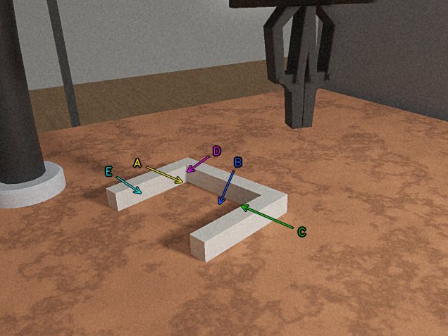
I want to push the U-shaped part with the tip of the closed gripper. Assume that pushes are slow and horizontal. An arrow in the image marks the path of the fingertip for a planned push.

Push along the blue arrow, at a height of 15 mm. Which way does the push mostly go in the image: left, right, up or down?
down

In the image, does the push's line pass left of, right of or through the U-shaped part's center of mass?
Right of it

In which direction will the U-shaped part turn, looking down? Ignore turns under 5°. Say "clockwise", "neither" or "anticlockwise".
clockwise
